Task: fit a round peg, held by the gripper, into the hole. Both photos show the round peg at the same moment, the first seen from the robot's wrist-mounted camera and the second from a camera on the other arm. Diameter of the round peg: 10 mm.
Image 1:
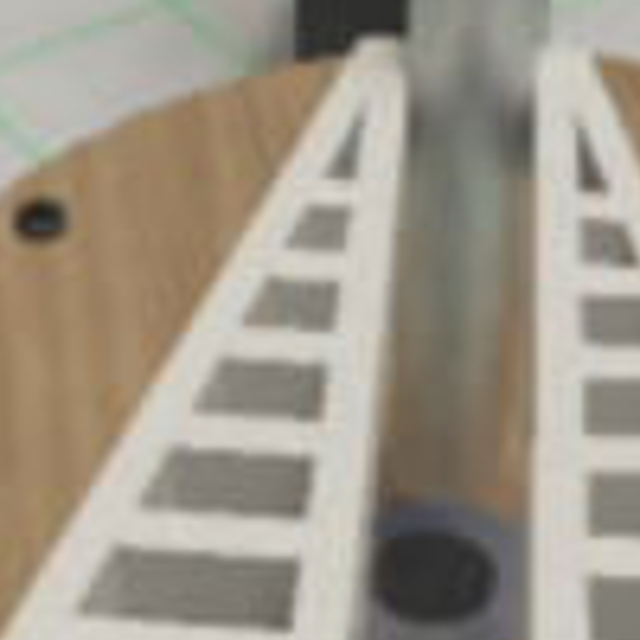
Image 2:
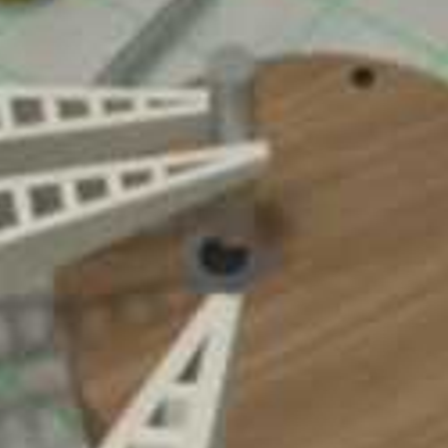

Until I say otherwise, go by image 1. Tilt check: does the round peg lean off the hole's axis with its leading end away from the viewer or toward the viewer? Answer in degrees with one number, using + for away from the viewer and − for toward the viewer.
-0.2

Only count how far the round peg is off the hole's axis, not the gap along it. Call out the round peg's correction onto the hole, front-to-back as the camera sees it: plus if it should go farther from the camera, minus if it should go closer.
-3 mm

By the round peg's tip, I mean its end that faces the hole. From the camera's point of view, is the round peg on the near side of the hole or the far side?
The far side.
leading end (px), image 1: (445, 465)
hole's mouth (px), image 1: (431, 576)
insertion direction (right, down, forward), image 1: [-0.01, 0.87, 0.50]
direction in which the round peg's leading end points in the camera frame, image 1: [-0.02, 0.87, 0.50]
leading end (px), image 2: (234, 229)
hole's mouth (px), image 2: (222, 254)
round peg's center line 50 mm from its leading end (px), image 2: (231, 100)
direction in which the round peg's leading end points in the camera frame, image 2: [-0.02, 0.53, 0.85]
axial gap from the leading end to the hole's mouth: 11 mm
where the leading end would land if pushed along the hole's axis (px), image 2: (235, 254)
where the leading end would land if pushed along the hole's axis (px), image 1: (440, 554)
